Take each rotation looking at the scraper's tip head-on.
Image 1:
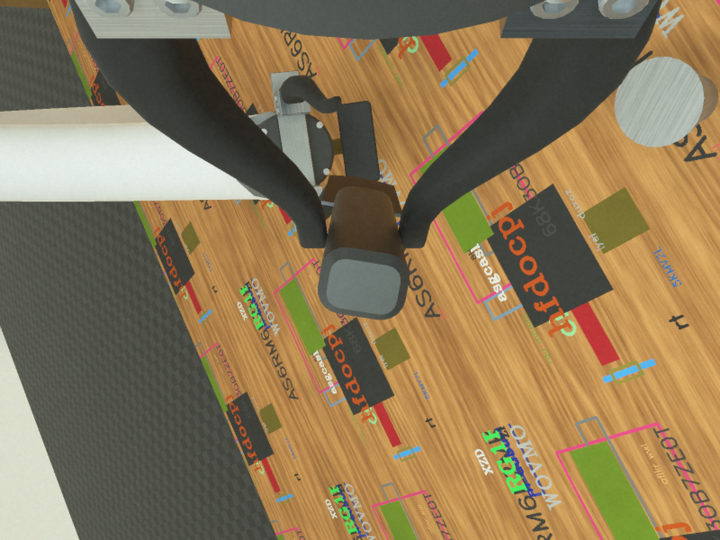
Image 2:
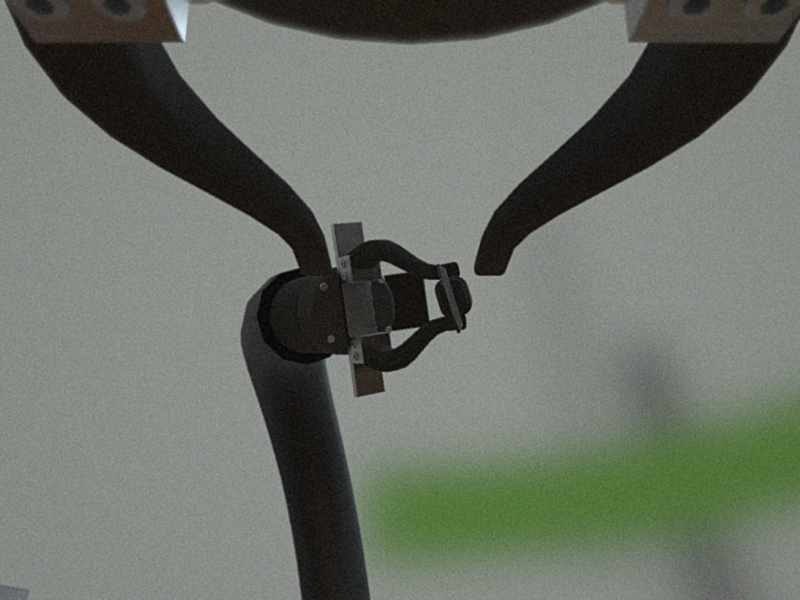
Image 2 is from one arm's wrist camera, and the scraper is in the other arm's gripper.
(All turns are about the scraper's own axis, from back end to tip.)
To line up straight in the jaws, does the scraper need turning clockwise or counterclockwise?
clockwise
